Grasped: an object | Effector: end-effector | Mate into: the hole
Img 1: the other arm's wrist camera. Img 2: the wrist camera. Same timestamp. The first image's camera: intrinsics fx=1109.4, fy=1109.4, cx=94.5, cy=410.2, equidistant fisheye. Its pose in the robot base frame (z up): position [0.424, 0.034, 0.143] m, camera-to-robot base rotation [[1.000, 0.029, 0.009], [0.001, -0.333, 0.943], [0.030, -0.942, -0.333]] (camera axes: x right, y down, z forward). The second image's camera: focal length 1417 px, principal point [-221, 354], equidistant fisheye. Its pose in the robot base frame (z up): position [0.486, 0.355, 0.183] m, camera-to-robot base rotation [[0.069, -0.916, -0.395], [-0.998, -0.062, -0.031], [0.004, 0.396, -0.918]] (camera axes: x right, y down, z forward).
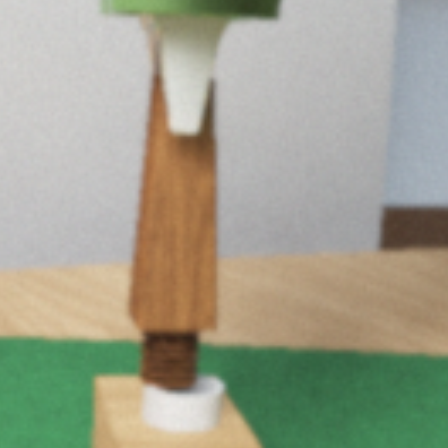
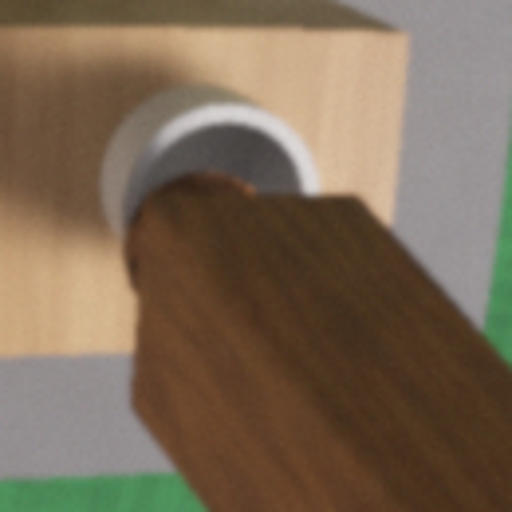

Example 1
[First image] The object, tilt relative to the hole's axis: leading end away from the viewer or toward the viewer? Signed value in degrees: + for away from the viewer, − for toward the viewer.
0

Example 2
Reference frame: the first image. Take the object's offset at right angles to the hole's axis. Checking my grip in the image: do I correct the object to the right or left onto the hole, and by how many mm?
Right, 4 mm
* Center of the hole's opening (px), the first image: [183, 384]
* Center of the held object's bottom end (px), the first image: [168, 380]
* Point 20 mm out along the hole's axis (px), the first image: [188, 310]
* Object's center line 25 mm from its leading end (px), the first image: [173, 288]
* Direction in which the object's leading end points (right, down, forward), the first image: [-0.03, 0.94, 0.34]
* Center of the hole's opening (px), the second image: [222, 207]
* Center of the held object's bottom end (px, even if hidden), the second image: [195, 244]
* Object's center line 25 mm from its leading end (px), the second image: [278, 343]
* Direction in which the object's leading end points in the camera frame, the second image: [-0.01, -0.40, 0.92]
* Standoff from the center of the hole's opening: 0 mm
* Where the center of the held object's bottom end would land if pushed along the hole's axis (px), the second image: [195, 243]
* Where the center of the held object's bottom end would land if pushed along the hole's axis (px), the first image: [168, 381]

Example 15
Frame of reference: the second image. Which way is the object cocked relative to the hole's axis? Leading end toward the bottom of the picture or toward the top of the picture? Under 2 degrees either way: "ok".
ok

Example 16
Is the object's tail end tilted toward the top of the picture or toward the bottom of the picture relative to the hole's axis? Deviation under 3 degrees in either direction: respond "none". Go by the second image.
none

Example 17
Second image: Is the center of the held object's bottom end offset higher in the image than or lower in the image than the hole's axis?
Lower

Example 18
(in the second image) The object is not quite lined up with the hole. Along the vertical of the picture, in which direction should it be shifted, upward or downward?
Upward
